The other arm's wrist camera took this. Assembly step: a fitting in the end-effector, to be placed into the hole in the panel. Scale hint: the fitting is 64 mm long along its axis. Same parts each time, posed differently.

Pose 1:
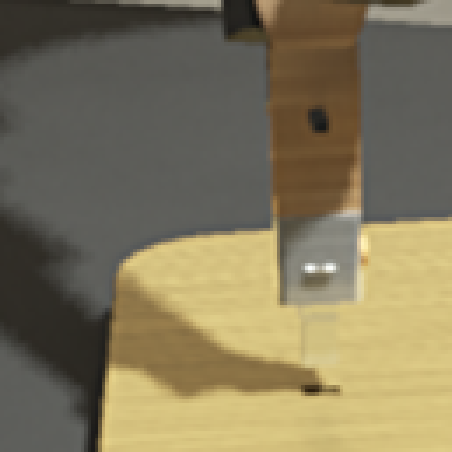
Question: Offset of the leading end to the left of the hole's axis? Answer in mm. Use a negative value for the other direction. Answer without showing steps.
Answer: 0

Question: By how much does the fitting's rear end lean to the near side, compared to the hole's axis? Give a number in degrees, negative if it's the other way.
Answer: 0

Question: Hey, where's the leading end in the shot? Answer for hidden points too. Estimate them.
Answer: (320, 363)

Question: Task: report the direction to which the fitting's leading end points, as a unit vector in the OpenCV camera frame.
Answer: [0.05, 0.91, 0.41]

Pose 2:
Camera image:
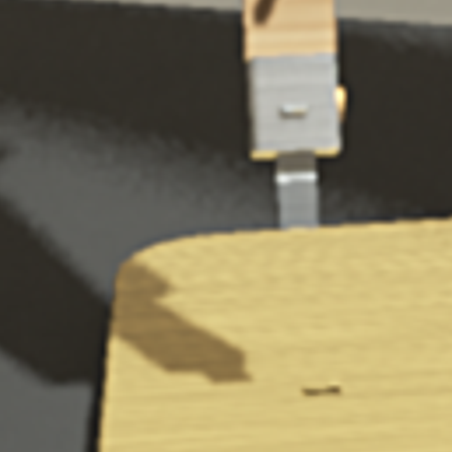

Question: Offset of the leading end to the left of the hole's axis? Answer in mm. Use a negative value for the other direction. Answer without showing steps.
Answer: +2

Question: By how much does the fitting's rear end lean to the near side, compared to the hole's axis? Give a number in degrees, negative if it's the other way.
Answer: -21

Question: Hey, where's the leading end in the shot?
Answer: (298, 230)

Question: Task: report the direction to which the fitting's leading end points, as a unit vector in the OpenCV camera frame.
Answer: [0.05, 1.00, 0.05]
